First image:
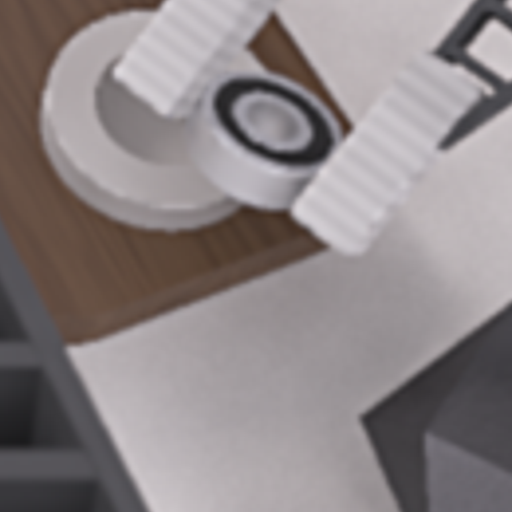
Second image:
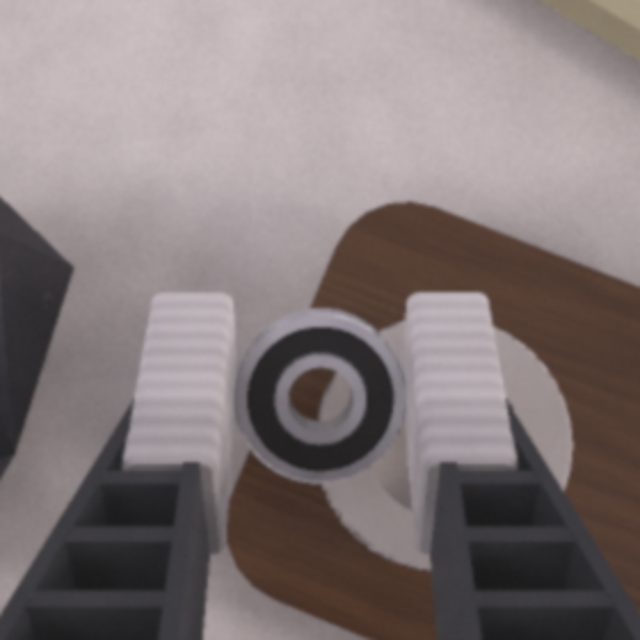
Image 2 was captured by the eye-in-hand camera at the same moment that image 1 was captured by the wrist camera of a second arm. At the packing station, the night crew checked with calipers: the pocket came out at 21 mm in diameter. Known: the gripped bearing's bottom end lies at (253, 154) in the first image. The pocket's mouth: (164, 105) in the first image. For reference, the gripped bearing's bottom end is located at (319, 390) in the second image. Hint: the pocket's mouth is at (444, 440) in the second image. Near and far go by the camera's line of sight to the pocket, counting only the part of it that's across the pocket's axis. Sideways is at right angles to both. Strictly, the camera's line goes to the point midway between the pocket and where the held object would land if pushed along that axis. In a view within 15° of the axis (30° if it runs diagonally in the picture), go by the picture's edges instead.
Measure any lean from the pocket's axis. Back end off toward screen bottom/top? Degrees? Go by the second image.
Toward screen bottom, 19°
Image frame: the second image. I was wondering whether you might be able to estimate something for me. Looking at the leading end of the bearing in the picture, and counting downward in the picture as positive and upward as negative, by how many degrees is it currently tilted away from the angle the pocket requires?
-19°
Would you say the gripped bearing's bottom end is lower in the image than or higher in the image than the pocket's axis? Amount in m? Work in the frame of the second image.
Higher, 0.0050 m
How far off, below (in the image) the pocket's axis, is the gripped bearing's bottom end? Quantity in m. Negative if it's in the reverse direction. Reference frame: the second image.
-0.0050
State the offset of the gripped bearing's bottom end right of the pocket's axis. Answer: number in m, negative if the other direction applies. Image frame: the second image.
-0.0168
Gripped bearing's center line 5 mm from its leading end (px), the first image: (268, 129)
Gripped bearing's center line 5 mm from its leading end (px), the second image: (320, 397)
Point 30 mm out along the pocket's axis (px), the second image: (476, 410)
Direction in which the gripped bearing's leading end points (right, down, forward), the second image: [-0.02, -0.17, 0.99]
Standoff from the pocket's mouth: 0.0119 m
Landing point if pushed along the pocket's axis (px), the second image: (319, 404)
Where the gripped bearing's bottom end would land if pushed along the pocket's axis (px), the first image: (234, 196)
